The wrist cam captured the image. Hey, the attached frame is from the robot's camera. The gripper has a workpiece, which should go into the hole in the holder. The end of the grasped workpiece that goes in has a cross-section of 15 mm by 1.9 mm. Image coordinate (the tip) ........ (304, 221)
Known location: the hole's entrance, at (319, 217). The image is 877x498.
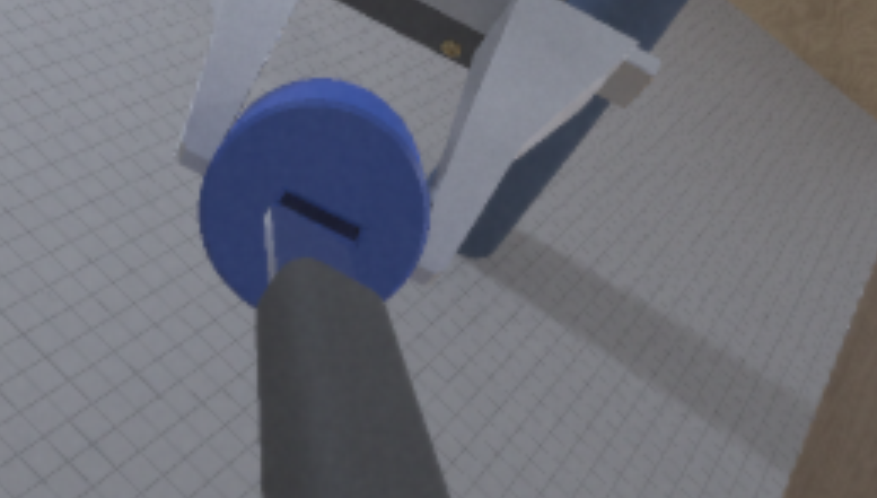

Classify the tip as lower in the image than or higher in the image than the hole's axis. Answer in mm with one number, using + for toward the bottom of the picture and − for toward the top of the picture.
-3.5

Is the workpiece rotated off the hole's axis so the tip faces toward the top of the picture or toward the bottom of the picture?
up

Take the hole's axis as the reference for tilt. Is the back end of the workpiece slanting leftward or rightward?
It slants rightward.

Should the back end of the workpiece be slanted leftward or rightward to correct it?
It should be slanted leftward.

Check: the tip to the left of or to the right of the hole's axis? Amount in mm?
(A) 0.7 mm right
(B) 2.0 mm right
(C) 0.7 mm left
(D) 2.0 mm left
D

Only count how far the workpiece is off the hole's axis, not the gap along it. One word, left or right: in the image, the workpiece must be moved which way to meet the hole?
right
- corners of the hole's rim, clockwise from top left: (284, 191), (361, 230), (354, 243), (278, 204)
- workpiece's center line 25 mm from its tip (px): (312, 267)
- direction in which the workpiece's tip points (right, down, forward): [-0.14, -0.20, 0.97]
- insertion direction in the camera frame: [-0.05, -0.16, 0.99]

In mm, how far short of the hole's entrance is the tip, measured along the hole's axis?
Can't tell exactly from nearly end-on: probably 2 to 25 mm. A side view would settle it.
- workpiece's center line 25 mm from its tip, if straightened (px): (297, 259)
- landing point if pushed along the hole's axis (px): (308, 199)
